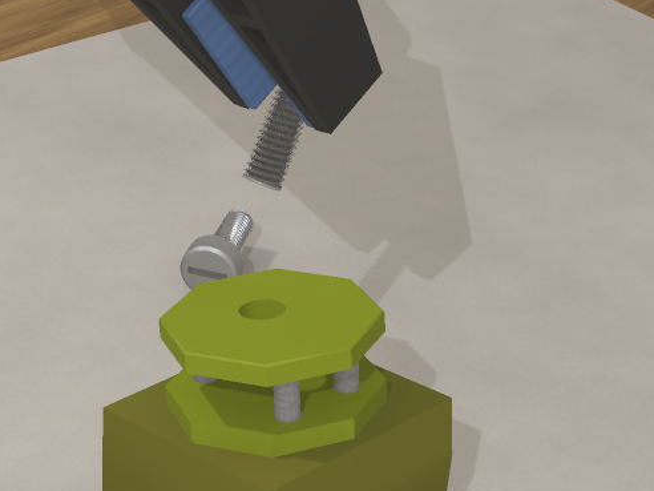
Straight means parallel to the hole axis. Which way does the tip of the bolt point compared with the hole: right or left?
Left
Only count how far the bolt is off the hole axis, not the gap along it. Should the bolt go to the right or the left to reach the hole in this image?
The left
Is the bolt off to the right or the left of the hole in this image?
The right
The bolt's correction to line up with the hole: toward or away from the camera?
Away
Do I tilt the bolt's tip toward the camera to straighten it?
No.
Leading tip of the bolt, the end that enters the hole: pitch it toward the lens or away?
Away
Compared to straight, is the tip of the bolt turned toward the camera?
Yes
